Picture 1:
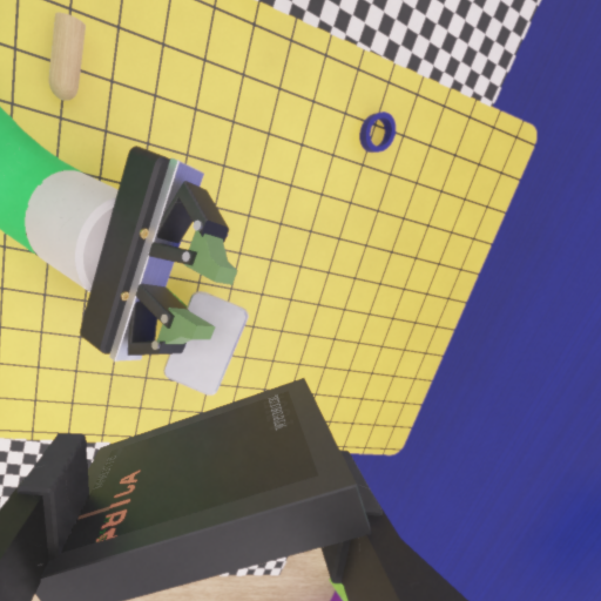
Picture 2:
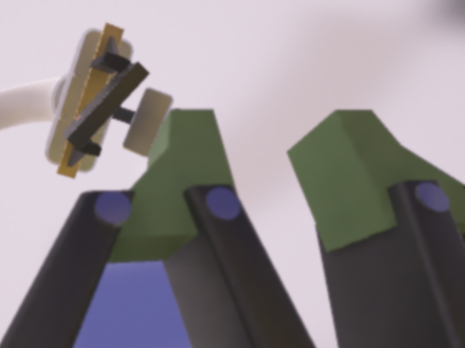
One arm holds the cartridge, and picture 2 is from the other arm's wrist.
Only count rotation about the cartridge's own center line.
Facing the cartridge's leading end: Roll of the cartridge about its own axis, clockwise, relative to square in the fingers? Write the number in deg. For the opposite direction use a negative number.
25
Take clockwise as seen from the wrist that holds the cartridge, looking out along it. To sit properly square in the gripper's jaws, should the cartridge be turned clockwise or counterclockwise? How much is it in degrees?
clockwise, 25°
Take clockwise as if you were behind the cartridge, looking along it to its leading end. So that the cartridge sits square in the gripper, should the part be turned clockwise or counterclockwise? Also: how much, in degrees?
clockwise, 25°
